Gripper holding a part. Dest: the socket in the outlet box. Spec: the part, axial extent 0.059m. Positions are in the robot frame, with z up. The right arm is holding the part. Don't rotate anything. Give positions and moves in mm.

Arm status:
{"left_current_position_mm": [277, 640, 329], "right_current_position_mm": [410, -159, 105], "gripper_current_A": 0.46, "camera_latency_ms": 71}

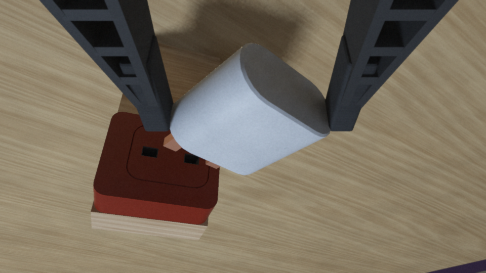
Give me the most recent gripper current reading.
0.46 A
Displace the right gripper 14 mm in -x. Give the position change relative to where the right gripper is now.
[-14, 0, 0]
